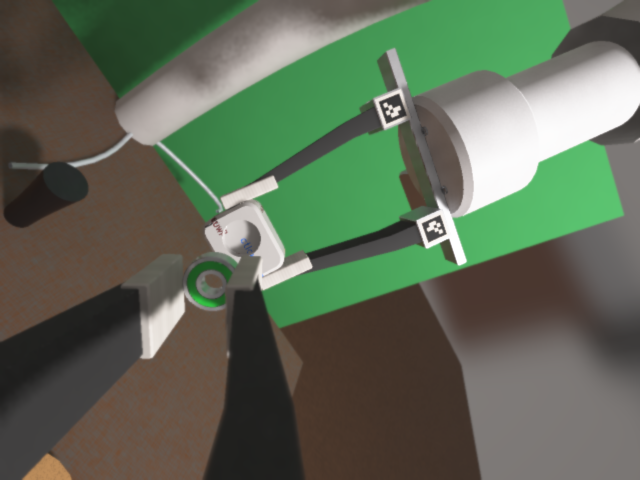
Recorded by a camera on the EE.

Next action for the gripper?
It's lined up and straight, so push it straight in.
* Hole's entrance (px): [241, 238]
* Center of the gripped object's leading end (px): [215, 278]
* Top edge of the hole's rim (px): [240, 219]
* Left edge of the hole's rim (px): [222, 238]
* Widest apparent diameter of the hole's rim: 39 px
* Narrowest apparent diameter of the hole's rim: 37 px
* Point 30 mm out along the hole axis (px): [231, 254]
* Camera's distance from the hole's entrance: 19.3 cm
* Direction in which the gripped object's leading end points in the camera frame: [-0.05, -0.21, 0.98]
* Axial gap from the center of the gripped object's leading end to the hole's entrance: 61.8 mm
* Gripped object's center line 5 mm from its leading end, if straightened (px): [212, 283]
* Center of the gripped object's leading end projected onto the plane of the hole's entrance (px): [241, 238]
